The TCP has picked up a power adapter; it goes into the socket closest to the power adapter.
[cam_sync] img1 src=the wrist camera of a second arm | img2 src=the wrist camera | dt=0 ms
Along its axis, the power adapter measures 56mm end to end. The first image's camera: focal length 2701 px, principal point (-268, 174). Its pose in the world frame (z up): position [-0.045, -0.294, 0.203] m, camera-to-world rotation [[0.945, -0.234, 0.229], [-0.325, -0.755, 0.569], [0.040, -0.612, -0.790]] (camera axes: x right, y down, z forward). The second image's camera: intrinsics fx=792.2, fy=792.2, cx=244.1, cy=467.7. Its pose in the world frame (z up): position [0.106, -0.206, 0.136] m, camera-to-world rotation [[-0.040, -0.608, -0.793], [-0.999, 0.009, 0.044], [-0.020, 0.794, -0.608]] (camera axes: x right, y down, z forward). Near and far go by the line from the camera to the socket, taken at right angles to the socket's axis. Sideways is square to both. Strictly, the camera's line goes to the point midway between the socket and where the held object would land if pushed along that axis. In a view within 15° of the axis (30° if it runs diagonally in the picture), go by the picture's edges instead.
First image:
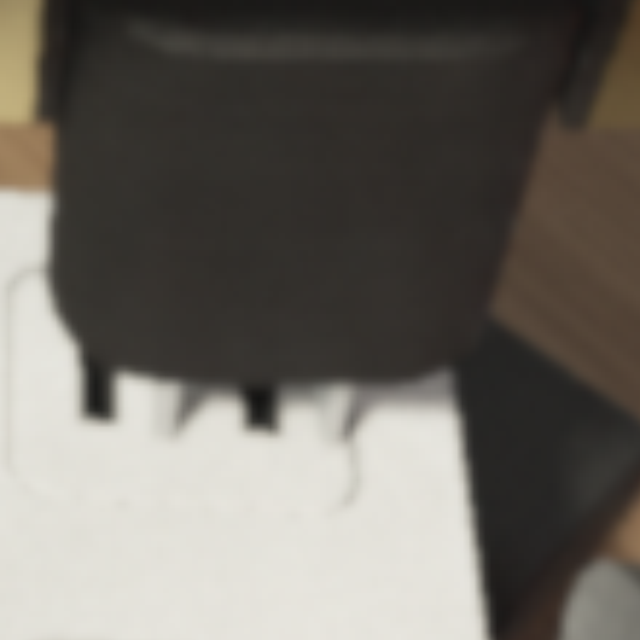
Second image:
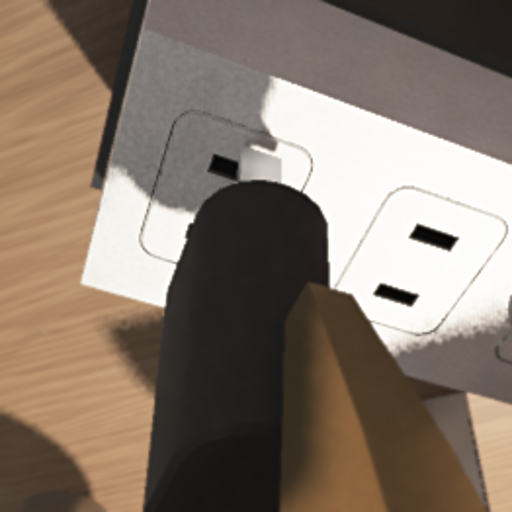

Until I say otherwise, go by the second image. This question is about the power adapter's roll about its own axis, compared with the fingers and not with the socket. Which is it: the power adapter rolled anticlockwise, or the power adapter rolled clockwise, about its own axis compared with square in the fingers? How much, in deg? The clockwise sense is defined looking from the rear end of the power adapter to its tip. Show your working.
Across its tip, its midline runs from (226, 181) to (265, 194)
Square in the fingers, that would run from (226, 181) to (265, 194)
So it's rolled about 0°
=> 0°

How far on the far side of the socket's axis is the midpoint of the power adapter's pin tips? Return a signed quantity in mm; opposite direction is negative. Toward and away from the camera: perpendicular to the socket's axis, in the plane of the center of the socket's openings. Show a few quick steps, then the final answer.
The second image: tip at (246, 187), socket at (222, 205)
The first image: tip at (242, 408), socket at (178, 385)
Let g be the gap along the axis, d the offset away from the second image's camera, and s the offset to the right in the second image
s ≈ 3.6 mm
In the second image it looks -2.8 mm out along the axis: 0.56 g + 0.83 d - 0.02 s = -2.8
In the first image it looks -0.2 mm out along the axis: 0.58 g - 0.45 d - 0.68 s = -0.2
Solving: g = 0.9 mm, d = -3.9 mm
=> -3.9

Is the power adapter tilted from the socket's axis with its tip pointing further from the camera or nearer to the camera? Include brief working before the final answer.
If it were straight, the power adapter would be seen about 33° from end-on
It's seen about 39° from end-on
Its rear end leans 39 - 33 = 6° further from the camera, so its tip points nearer to the camera
=> nearer

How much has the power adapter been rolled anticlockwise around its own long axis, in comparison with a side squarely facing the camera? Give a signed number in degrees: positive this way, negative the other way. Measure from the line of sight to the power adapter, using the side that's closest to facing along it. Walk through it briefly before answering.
Across its tip, its midline runs from (226, 181) to (265, 194)
Square to the camera, that would run from (225, 187) to (266, 188)
So it's rolled about 18° clockwise
=> -18

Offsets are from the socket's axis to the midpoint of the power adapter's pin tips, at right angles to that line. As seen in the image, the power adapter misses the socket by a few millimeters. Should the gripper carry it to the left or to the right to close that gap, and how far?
To the left, 3.6 mm

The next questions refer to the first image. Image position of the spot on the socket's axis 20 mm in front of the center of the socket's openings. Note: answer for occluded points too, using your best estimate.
(225, 234)

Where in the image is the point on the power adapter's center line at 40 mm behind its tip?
(300, 89)

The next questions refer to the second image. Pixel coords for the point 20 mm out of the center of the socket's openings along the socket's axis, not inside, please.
(217, 289)

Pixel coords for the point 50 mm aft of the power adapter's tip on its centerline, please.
(235, 465)

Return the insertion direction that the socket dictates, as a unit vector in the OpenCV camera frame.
[0.02, -0.79, 0.61]

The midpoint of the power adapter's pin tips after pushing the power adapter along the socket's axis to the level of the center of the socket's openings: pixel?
(246, 184)

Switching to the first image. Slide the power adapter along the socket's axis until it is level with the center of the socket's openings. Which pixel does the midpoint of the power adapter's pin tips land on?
(240, 414)
